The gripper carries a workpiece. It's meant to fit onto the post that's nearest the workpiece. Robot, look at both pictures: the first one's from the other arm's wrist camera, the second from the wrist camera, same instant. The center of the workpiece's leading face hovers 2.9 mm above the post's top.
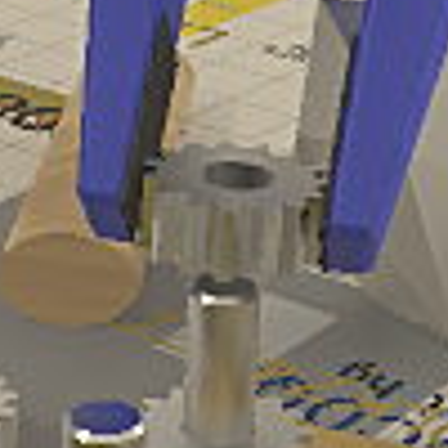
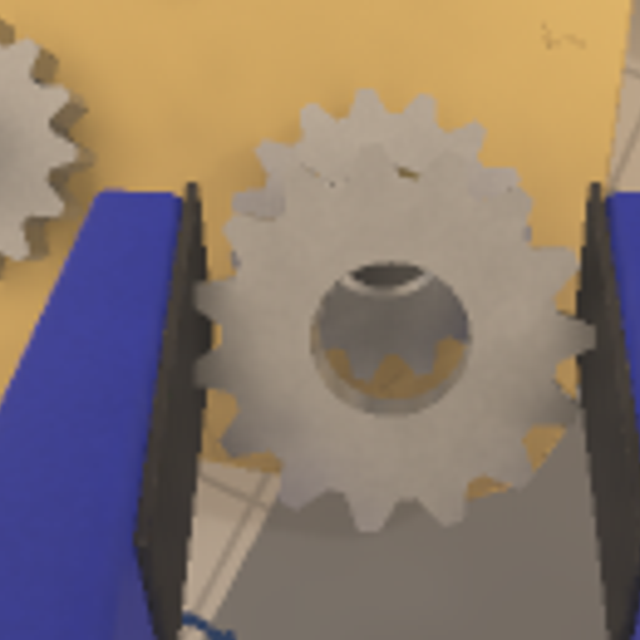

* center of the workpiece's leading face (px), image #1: [231, 243]
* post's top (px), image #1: [224, 284]
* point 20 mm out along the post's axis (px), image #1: [230, 151]
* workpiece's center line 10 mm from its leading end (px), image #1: [237, 179]
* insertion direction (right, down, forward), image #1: [-0.03, 0.91, 0.42]
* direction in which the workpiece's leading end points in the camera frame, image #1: [-0.08, 0.91, 0.41]
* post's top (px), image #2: [384, 231]
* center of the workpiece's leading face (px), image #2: [393, 329]
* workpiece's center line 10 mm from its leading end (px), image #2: [390, 339]
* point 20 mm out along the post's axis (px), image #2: [389, 227]
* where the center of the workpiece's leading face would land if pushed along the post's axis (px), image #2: [392, 327]
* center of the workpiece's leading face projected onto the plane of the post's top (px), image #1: [230, 262]

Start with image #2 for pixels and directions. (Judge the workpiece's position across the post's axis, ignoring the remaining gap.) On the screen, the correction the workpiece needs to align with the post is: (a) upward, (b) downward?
(a) upward

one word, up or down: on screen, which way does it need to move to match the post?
up

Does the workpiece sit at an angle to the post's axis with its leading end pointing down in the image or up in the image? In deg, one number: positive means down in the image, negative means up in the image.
-1

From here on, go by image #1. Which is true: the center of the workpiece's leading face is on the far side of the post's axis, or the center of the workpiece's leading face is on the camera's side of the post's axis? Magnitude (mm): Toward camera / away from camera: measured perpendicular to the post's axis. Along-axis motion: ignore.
far side, 7 mm

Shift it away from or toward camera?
Toward
